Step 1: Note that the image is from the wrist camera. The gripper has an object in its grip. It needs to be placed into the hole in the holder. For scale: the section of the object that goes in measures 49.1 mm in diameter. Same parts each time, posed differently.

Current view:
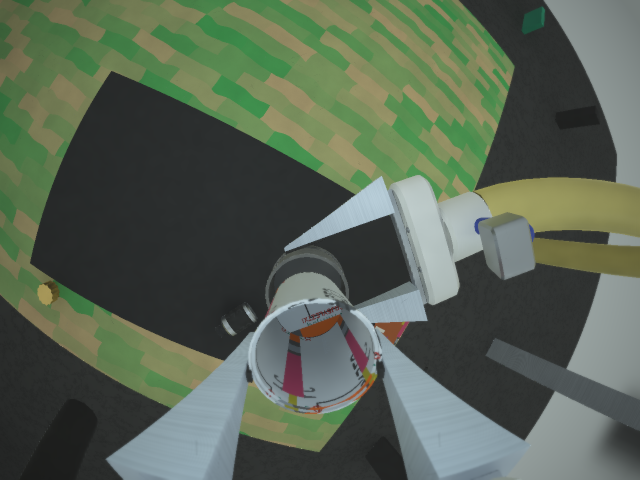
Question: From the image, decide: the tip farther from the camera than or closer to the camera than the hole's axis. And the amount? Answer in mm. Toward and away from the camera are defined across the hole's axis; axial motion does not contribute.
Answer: Farther, 4.7 mm
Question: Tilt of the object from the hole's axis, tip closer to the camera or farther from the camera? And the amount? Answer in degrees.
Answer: Farther, 2 degrees
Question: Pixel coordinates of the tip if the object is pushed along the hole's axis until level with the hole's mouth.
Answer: (308, 301)

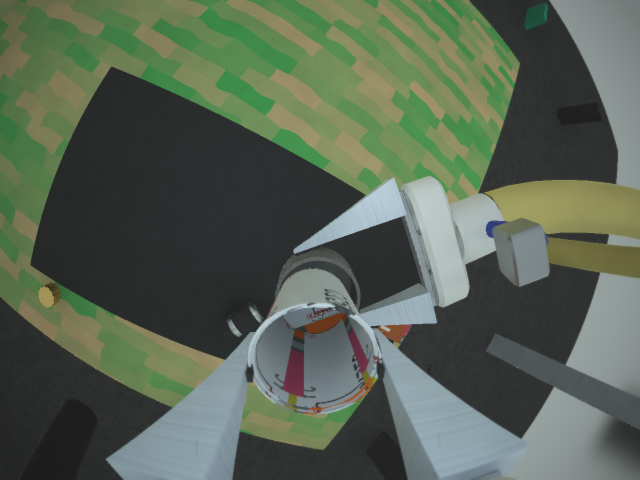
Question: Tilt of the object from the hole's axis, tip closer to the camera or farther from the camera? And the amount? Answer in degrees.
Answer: 0 degrees
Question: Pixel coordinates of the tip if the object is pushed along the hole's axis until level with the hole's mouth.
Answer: (312, 299)

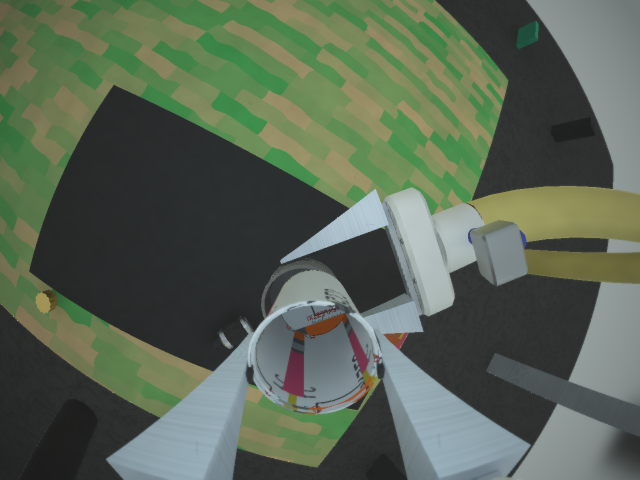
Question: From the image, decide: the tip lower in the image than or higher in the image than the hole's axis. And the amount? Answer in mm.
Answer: Higher, 4.6 mm
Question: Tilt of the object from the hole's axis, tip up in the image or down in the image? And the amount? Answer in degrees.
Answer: Up, 4 degrees
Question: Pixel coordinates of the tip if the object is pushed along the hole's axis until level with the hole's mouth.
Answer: (312, 300)

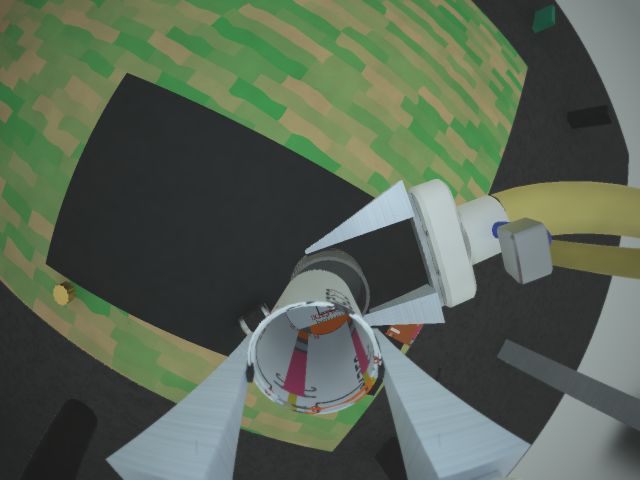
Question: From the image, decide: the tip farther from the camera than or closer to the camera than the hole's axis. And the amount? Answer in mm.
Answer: Farther, 0.2 mm
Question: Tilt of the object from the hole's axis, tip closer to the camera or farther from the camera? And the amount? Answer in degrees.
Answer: 0 degrees
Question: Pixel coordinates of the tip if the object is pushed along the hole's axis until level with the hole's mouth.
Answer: (317, 298)

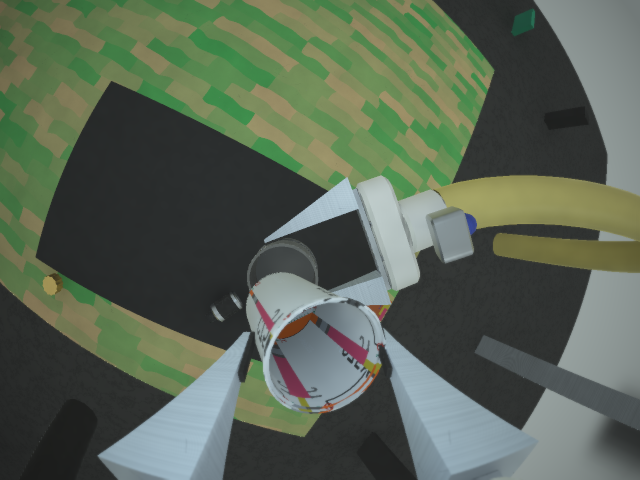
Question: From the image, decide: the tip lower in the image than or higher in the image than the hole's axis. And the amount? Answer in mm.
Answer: Lower, 7.8 mm
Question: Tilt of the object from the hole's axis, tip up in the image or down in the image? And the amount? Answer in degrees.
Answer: Down, 1 degree
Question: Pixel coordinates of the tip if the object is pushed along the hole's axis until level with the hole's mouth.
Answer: (285, 288)

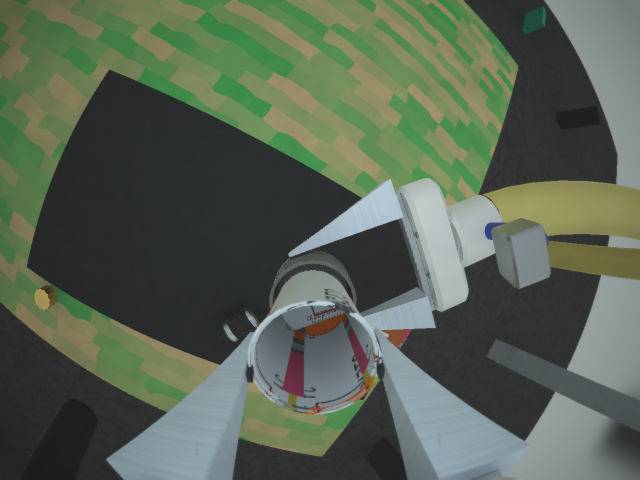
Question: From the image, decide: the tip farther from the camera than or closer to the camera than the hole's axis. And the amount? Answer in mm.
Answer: 0.0 mm
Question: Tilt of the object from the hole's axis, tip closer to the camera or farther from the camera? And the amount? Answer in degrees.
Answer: 0 degrees
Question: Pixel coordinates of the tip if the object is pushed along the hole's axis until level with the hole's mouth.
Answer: (312, 303)

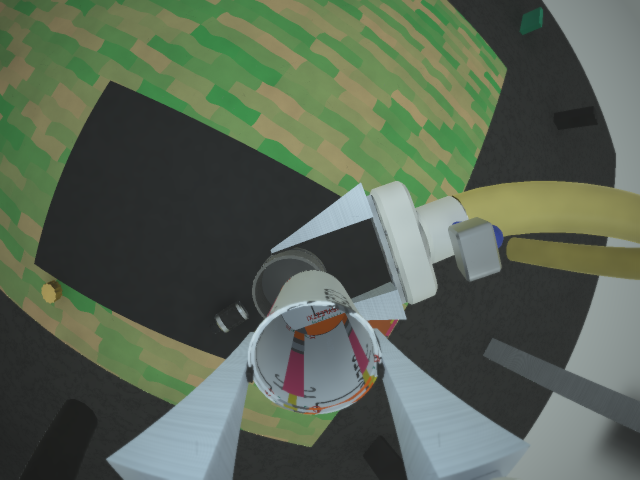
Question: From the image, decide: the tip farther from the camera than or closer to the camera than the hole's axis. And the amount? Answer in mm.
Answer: Closer, 2.5 mm
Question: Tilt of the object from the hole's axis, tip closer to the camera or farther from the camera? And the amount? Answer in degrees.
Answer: 0 degrees
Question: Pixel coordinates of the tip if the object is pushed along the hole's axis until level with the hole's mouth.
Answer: (312, 293)
